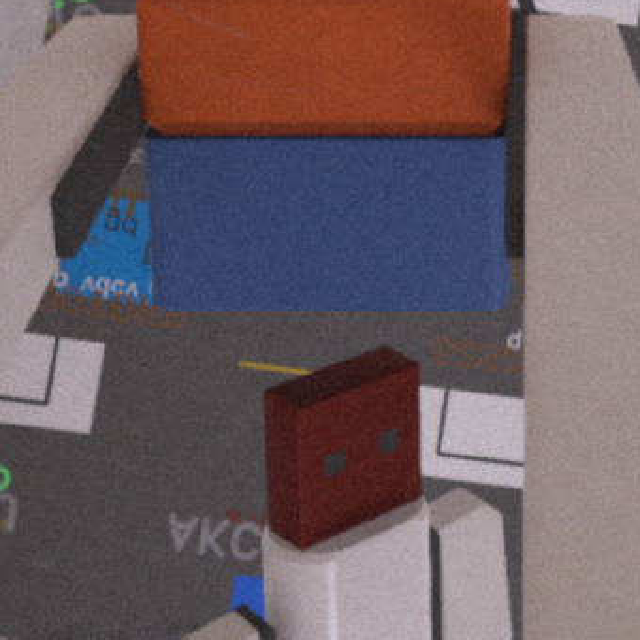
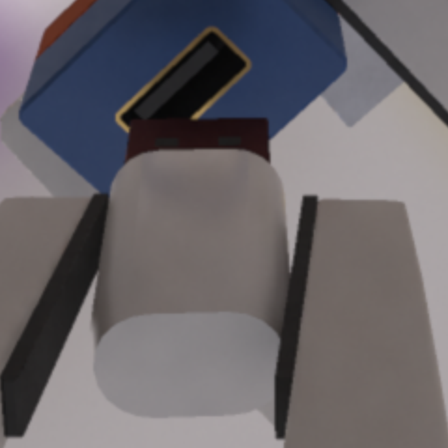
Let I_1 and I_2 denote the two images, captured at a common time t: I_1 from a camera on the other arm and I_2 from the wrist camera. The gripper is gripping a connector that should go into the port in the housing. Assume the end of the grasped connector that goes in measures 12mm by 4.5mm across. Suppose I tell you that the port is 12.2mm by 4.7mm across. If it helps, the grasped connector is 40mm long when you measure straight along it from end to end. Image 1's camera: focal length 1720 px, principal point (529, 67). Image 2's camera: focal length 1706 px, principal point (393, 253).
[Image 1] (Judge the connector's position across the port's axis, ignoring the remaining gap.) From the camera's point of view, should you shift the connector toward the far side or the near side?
The far side
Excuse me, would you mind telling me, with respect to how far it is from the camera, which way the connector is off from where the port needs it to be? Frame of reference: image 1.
Too near the camera
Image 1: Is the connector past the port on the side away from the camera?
No
